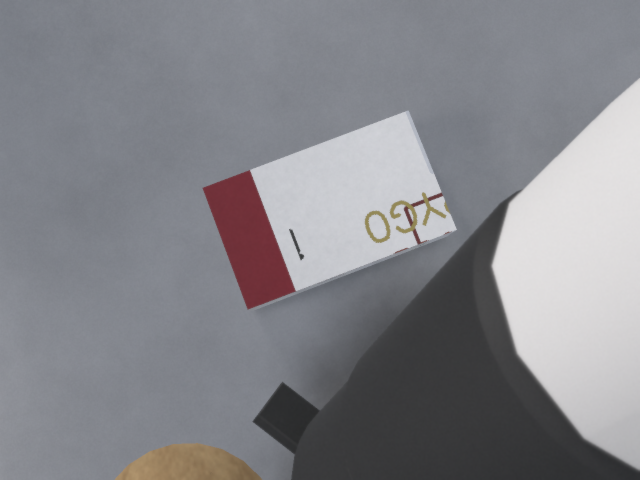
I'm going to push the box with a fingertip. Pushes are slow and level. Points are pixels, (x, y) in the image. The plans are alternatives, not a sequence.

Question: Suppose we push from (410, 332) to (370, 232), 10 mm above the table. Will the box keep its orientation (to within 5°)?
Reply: No.

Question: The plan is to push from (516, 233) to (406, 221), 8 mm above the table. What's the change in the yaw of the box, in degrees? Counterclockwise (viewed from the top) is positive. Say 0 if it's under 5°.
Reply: 0

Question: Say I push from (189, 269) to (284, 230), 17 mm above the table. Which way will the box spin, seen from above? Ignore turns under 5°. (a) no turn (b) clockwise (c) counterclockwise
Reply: a
